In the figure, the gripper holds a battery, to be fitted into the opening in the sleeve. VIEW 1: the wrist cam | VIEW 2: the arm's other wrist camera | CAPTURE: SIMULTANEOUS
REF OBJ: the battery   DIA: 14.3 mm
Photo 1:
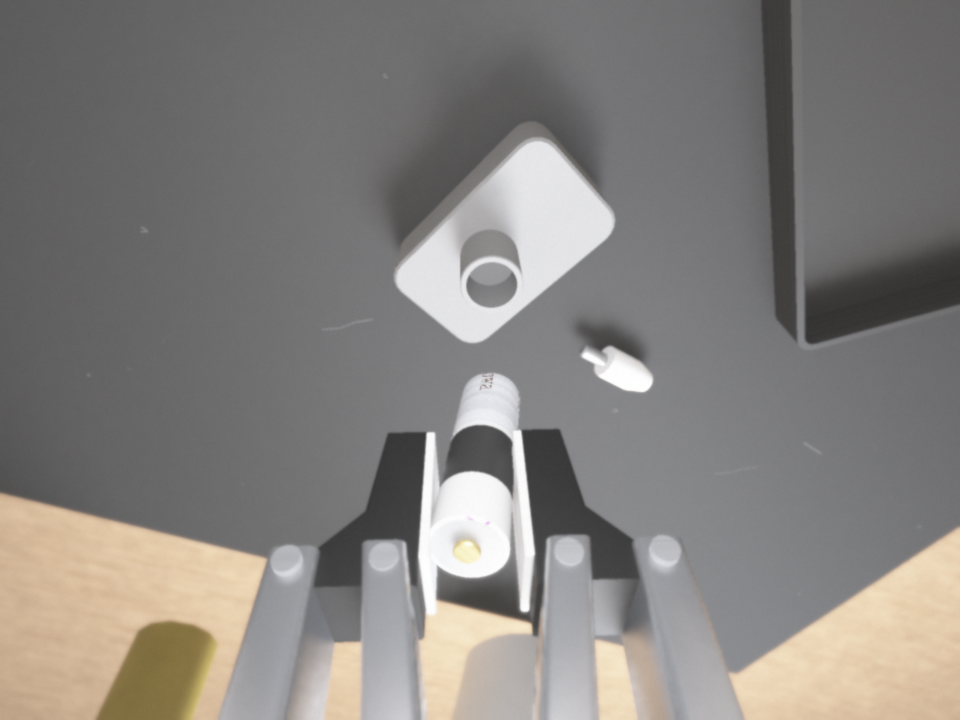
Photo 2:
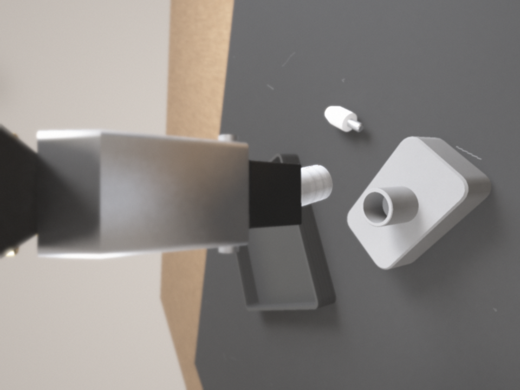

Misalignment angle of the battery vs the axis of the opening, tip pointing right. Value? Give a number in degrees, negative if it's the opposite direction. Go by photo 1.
6

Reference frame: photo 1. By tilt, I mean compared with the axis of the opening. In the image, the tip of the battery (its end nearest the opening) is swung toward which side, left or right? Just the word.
right

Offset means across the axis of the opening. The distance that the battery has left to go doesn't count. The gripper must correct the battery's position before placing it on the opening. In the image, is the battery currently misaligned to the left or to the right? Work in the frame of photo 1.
To the left

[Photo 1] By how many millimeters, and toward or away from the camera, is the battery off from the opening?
13.1 mm away from the camera.

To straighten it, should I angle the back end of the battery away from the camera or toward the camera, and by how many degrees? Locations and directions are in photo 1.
Away from the camera, 9 degrees

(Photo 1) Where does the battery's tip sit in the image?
x=491, y=397

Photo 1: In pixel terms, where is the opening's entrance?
x=491, y=285

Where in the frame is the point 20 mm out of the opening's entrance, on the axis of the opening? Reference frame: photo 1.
x=494, y=322

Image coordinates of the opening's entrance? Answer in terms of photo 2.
x=375, y=207

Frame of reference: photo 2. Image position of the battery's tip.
x=319, y=182

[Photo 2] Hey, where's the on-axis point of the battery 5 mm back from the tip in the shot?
x=310, y=184

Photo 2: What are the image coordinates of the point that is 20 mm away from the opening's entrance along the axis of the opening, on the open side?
x=343, y=211

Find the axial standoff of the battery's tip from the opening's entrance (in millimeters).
34.1

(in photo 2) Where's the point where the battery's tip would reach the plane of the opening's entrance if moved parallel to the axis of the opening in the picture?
x=376, y=179

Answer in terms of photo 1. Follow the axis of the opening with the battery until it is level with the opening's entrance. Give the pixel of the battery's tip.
x=486, y=325
